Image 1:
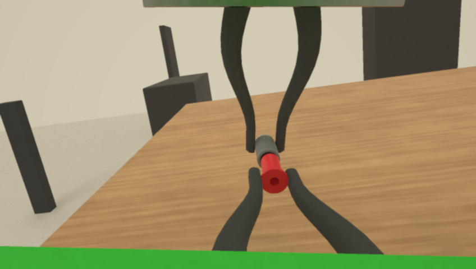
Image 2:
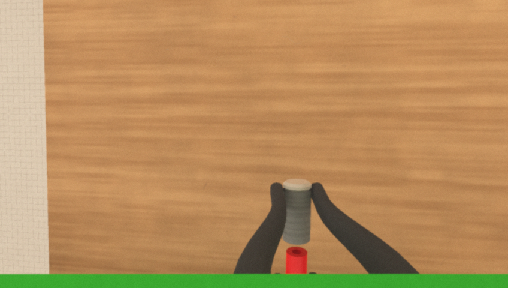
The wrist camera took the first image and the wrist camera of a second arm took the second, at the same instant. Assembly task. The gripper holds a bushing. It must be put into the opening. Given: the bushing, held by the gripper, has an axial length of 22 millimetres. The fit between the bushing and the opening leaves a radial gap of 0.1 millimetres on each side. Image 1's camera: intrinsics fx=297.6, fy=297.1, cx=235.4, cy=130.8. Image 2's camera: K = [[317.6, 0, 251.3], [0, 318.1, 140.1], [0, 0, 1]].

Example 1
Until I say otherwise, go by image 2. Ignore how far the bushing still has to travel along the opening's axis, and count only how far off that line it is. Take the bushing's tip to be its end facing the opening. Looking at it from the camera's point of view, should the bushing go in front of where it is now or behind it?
behind
